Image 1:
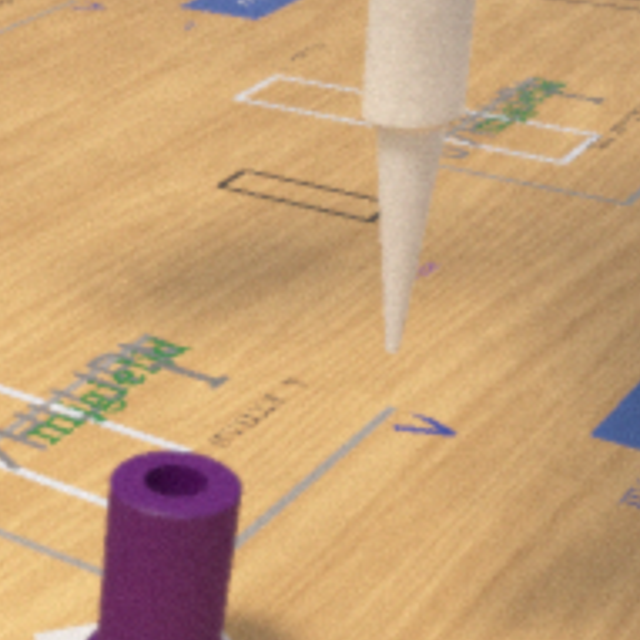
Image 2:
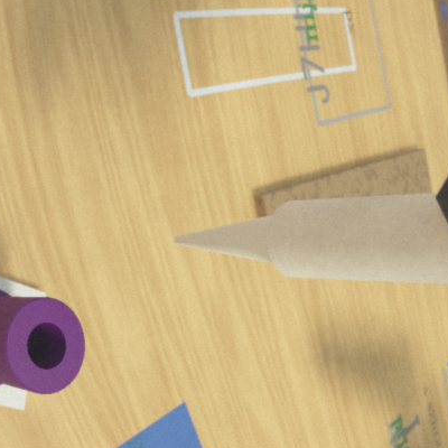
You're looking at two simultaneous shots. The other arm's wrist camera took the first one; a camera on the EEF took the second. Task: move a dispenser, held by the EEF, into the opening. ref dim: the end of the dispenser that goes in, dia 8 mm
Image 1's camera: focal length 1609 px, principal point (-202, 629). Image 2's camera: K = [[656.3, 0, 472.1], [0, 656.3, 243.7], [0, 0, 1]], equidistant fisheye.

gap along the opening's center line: 21 mm
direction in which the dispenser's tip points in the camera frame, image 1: [0.12, 0.83, 0.55]
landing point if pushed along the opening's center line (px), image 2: (114, 245)
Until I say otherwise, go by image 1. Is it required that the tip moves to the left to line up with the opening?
yes
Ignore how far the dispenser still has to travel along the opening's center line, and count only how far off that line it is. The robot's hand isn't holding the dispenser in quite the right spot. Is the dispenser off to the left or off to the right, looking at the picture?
It's off to the right.
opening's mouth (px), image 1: (175, 481)
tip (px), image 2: (177, 239)
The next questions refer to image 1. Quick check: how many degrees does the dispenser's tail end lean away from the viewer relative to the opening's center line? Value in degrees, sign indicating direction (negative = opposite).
0
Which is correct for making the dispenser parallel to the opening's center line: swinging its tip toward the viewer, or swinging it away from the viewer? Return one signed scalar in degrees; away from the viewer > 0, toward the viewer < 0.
0
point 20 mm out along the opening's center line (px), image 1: (190, 347)
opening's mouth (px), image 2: (46, 345)
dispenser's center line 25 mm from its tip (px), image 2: (271, 239)
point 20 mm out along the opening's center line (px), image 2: (101, 353)
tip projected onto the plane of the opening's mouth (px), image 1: (365, 493)
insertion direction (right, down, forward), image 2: [-0.90, 0.05, 0.42]
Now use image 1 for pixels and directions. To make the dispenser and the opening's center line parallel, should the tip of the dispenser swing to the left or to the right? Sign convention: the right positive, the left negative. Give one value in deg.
-5
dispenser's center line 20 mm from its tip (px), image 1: (405, 196)
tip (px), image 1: (392, 350)
